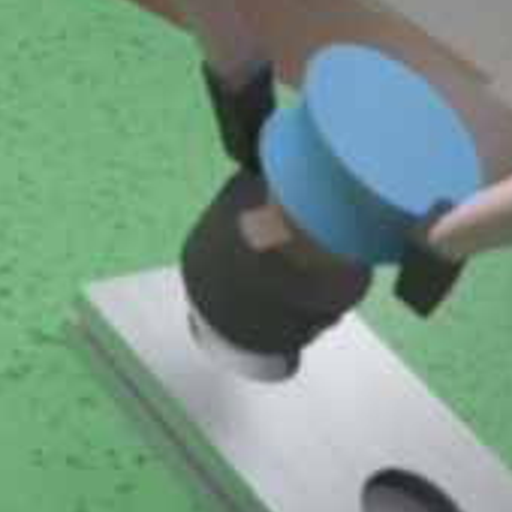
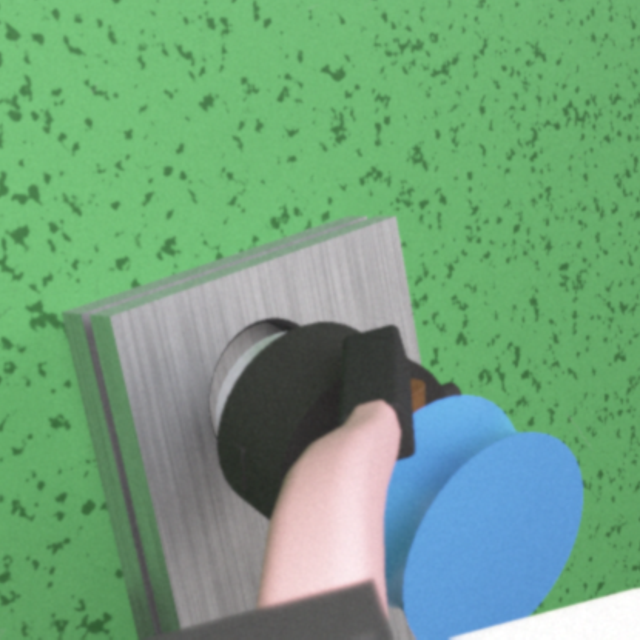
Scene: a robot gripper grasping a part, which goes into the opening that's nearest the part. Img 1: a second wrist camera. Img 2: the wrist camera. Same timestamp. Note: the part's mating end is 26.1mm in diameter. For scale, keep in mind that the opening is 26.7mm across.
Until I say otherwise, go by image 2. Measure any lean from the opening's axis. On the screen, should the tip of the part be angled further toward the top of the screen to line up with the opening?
No
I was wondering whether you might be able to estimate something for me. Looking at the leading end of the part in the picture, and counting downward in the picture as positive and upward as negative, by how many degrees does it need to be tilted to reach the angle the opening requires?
+16.8°
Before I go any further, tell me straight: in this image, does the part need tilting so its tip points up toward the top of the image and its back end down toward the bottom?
No
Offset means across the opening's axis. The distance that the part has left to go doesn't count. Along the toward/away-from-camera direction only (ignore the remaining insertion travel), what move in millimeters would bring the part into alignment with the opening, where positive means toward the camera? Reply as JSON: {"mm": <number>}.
{"mm": -7}
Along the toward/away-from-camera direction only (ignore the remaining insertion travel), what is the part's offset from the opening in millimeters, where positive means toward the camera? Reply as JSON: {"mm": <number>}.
{"mm": 7}
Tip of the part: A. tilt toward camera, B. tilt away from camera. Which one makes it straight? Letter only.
A
